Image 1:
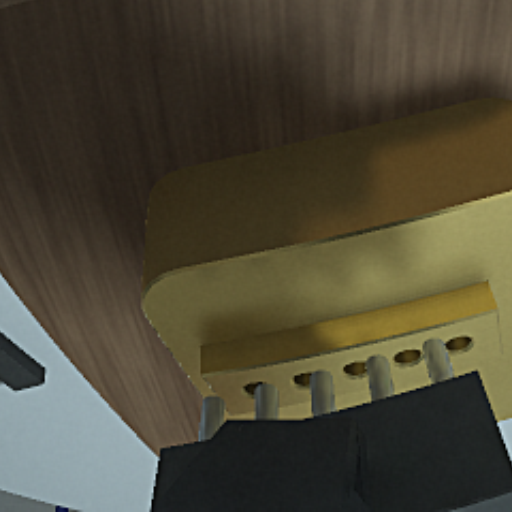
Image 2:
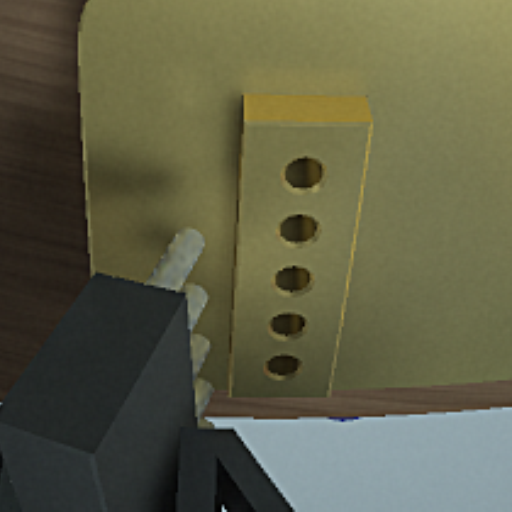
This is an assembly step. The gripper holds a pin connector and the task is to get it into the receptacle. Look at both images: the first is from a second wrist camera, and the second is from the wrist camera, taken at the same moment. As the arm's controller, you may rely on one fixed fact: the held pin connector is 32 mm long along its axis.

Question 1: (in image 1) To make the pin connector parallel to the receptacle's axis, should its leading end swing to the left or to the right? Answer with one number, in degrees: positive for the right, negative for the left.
-3
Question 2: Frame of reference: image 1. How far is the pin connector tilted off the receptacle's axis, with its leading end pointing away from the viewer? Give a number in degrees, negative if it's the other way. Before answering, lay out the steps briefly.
If it were straight, the pin connector would be seen about 59° from end-on
It's seen about 40° from end-on
Its tail end leans 59 - 40 = 19° toward the viewer, so its leading end points away from the viewer
So: 19
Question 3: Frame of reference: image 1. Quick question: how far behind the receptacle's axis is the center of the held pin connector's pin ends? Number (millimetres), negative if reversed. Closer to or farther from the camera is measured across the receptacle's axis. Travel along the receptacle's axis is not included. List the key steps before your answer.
Image 1: leading end at (321, 378), receptacle at (357, 370)
Image 2: leading end at (197, 343), receptacle at (293, 281)
Let g be the gap along the axis, d the offset away from image 1's camera, and s the offset to the right in image 1
s ≈ -5.3 mm
In image 1 it looks 0.3 mm out along the axis: 0.85 g + 0.52 d + 0.01 s = 0.3
In image 2 it looks -11.5 mm across the axis (right is positive): 0.96 d + 0.27 s = -11.5
Solving: g = 6.8 mm, d = -10.5 mm
So: -10.5
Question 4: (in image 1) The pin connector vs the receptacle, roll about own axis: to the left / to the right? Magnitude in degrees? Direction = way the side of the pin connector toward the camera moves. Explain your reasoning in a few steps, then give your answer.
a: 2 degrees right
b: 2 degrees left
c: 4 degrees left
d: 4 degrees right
Across its leading end, its midline runs from (204, 405) to (443, 343)
Matched to the receptacle, that would run from (201, 399) to (445, 349)
So it's rolled about 4° to the left
So: c
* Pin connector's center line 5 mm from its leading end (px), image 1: (323, 401)
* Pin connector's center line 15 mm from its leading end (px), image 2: (148, 437)
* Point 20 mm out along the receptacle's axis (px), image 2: (305, 410)
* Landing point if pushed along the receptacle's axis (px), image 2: (199, 303)
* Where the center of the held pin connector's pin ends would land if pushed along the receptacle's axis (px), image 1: (315, 339)
